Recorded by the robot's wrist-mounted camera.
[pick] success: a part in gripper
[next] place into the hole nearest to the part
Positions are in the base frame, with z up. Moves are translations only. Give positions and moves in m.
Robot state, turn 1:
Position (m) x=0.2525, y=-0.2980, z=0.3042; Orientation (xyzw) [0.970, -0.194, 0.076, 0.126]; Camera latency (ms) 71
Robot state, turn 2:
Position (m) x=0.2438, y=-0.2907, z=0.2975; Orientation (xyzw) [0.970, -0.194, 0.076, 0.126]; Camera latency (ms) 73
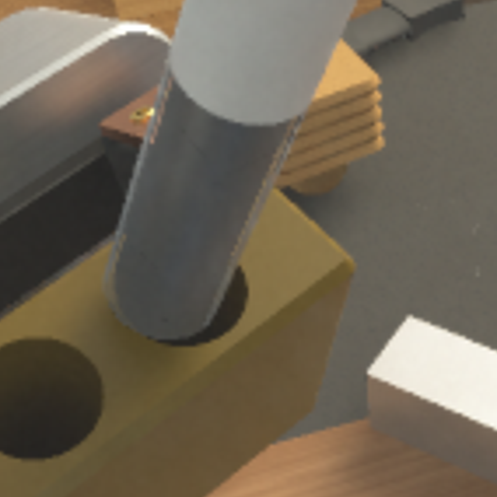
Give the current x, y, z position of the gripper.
x=0.2438, y=-0.2907, z=0.2975
